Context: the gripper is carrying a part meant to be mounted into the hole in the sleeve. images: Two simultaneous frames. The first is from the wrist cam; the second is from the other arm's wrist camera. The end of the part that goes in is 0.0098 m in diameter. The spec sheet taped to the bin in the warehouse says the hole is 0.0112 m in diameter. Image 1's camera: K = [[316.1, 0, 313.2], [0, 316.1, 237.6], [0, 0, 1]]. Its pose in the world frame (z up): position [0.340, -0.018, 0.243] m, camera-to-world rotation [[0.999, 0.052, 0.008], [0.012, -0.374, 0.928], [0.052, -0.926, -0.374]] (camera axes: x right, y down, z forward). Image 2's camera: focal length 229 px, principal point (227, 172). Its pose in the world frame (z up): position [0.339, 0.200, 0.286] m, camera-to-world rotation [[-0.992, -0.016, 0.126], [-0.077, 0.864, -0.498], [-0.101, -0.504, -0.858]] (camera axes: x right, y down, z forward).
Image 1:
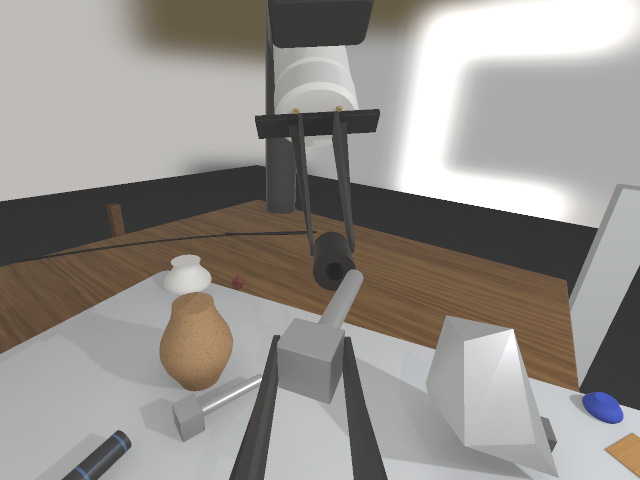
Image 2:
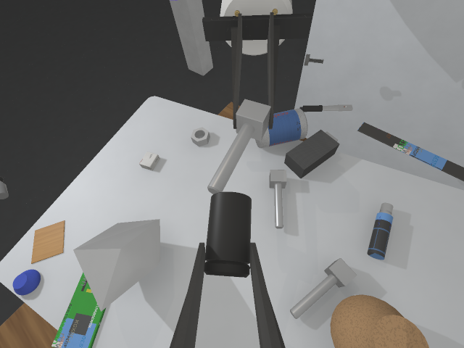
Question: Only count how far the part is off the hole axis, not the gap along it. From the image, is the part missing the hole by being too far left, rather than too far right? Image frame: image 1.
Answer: No

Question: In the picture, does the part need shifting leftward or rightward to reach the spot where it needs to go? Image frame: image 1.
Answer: It needs shifting leftward.

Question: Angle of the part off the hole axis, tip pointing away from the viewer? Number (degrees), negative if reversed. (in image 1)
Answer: -2

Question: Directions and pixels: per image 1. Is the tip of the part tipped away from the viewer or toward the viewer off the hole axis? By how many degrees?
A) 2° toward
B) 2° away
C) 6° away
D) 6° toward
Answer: A

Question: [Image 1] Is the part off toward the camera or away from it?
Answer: away

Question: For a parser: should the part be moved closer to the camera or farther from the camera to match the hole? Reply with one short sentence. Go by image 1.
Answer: It should be moved closer to the camera.
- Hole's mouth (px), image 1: (334, 271)
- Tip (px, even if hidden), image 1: (355, 276)
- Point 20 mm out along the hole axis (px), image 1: (336, 286)
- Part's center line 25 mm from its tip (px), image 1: (342, 300)
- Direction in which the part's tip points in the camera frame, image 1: [0.36, -0.37, 0.85]
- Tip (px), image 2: (213, 191)
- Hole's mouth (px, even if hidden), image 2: (231, 198)
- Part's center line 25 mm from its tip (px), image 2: (230, 161)
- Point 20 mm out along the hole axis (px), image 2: (233, 169)
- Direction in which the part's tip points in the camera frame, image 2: [-0.42, 0.78, -0.46]
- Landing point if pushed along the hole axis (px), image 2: (212, 198)
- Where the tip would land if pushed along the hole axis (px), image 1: (354, 273)

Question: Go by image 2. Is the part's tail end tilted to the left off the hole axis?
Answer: No

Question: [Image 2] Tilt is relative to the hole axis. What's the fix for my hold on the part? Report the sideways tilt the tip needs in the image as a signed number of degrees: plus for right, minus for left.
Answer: 22°
